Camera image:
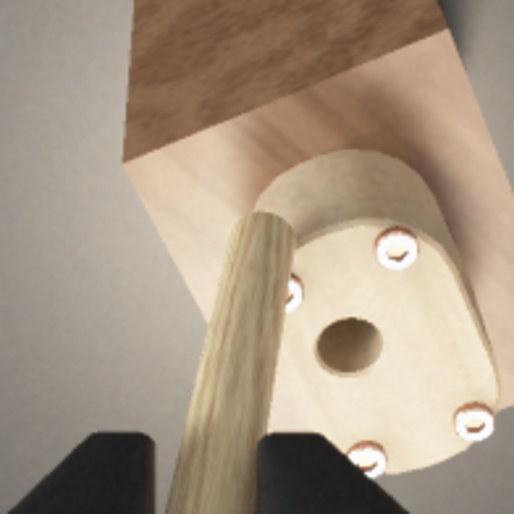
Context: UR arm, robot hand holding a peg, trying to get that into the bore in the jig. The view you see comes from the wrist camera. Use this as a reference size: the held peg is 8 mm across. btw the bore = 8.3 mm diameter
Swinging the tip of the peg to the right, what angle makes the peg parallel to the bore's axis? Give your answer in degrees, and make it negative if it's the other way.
-8.1
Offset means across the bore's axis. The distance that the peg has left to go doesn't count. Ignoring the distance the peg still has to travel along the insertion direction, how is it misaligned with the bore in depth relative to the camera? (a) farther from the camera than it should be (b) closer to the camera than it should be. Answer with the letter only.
b
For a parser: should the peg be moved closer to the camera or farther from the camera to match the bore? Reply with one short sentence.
It should be moved farther from the camera.
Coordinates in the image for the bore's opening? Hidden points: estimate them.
(350, 347)
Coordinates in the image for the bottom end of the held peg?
(263, 238)
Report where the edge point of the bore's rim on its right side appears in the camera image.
(383, 343)
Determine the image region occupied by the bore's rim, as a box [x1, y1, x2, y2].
[317, 319, 384, 374]
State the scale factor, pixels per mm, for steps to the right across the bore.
8.0
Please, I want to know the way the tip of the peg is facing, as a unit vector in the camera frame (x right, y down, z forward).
[0.14, -0.51, 0.85]
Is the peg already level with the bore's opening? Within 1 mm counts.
yes
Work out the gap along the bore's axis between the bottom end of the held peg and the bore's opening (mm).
0.6
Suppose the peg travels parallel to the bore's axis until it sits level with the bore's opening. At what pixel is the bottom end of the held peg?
(262, 235)
